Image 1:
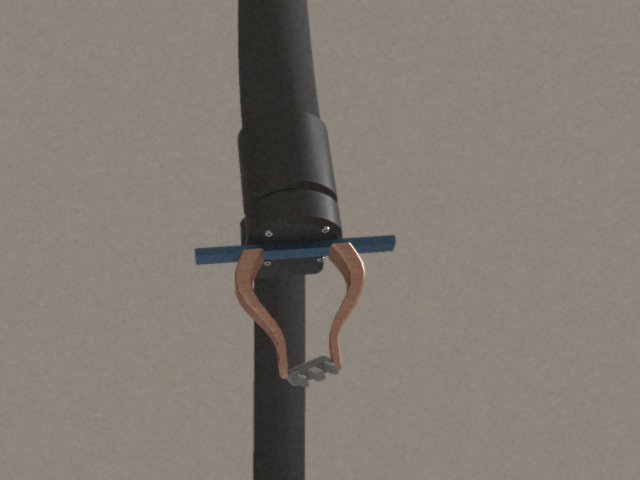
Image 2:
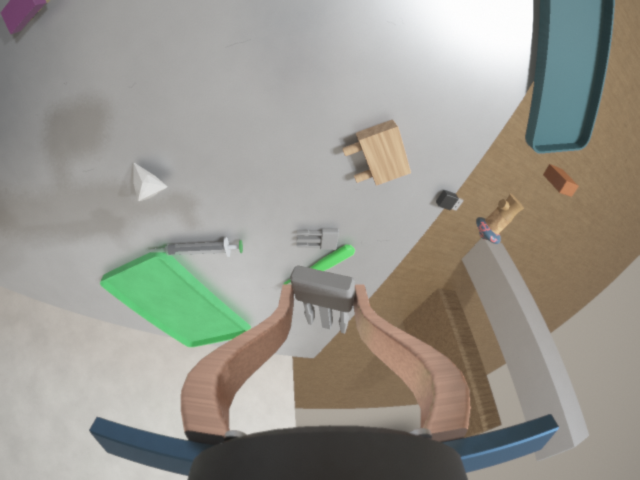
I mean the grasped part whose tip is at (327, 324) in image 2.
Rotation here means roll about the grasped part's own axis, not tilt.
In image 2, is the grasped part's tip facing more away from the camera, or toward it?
Away
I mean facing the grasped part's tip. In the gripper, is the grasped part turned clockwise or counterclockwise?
Counterclockwise
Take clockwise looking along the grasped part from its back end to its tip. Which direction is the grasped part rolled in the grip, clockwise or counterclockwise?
Clockwise
